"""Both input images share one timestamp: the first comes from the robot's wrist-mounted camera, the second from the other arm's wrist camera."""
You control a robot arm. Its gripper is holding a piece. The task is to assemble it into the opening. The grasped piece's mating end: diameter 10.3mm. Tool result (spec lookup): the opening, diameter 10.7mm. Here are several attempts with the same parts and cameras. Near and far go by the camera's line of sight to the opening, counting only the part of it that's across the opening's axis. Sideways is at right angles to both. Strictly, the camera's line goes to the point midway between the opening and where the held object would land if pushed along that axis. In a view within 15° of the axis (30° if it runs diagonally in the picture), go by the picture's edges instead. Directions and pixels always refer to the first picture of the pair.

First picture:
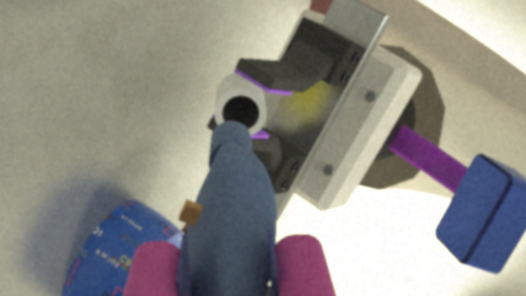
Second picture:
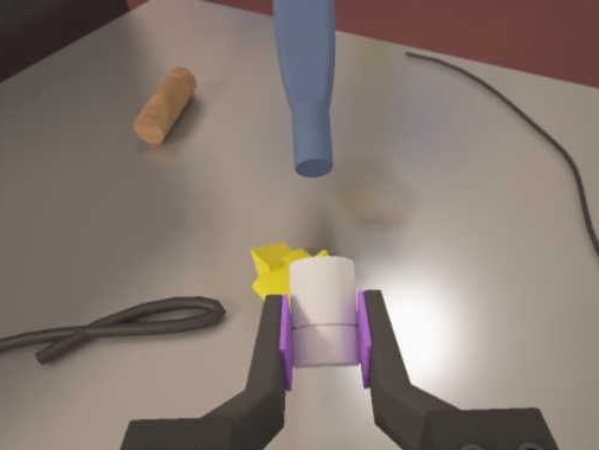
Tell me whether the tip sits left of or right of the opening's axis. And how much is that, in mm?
3.0 mm left
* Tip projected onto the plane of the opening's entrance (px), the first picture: (230, 111)

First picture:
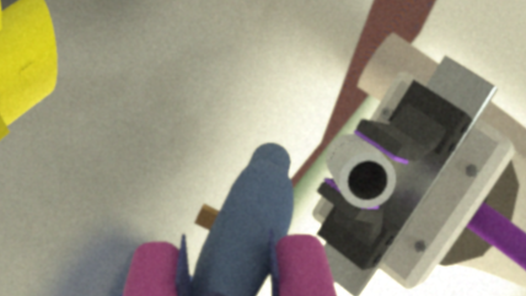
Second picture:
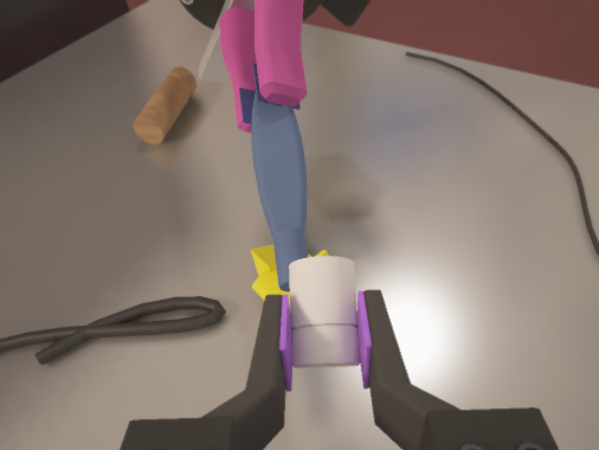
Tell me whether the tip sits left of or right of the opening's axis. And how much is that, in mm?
19.9 mm left
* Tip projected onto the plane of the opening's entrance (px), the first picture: (271, 160)
